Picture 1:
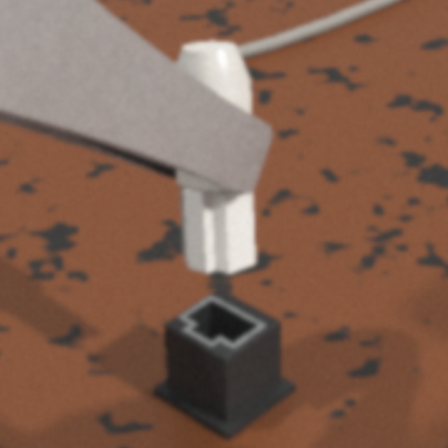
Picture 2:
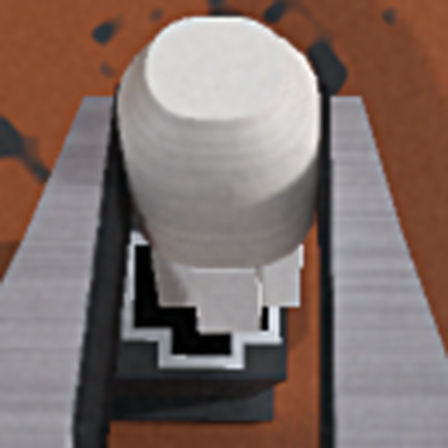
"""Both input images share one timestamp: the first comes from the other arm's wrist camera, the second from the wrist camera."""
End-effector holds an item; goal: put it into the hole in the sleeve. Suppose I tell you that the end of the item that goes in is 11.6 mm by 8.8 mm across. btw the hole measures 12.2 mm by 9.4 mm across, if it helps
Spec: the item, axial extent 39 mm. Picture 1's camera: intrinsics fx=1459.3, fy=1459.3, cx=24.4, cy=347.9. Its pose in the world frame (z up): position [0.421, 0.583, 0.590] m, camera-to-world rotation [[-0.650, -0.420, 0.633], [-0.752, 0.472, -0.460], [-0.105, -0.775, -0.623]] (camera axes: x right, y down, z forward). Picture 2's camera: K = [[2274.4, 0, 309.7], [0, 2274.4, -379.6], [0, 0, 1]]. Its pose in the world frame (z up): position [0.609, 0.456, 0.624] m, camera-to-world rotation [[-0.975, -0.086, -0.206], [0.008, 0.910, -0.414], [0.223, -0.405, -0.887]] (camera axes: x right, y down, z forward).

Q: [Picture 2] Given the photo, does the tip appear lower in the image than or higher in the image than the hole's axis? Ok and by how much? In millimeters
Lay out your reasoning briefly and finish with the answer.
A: Tip at (231, 267), hole at (201, 287)
Gap along the axis ≈ 13.6 mm
Pushed straight in, it lands at (201, 291)
Its miss has a component of 3.5 px toward the bottom of the picture
Scale that way ≈ 11.63 px/mm
Offset = 3.5 / 11.63 = 0.3 mm
=> 0.3 mm lower
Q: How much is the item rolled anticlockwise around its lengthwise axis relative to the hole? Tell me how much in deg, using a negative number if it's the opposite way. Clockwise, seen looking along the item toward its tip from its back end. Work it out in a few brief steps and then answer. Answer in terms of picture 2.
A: Across its tip, its midline runs from (161, 267) to (300, 267)
Matched to the hole, that would run from (161, 270) to (300, 265)
So it's rolled about 2° clockwise
=> -2
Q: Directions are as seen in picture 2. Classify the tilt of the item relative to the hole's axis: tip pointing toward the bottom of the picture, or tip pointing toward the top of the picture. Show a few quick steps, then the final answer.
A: Tip at (231, 267)
30 mm back along its center line: (219, 121)
If it were straight, that would be at (311, 203)
The difference has a component of 81.4 px toward the top of the picture
At about 13.97 px/mm, that's 81.4 / 13.97 = 5.8 mm
Its back end leans asin(5.8 / 30) = 11° that way, so its tip points toward the bottom of the picture
=> Down
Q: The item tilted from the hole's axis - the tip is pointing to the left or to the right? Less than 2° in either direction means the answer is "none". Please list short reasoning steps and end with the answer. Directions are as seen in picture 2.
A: Tip at (231, 267)
30 mm back along its center line: (219, 121)
If it were straight, that would be at (311, 203)
The difference has a component of 89.1 px to the left
At about 13.57 px/mm, that's 89.1 / 13.57 = 6.6 mm
Its back end leans asin(6.6 / 30) = 13° that way, so its tip points to the right
=> Right
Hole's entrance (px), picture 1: (222, 321)
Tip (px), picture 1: (219, 263)
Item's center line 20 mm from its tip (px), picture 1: (214, 156)
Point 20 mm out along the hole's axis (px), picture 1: (219, 233)
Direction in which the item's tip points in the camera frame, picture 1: [0.09, 0.92, 0.37]
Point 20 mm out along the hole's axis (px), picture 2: (246, 251)
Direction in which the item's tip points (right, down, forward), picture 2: [0.00, 0.58, 0.81]
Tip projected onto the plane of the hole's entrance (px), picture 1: (220, 322)
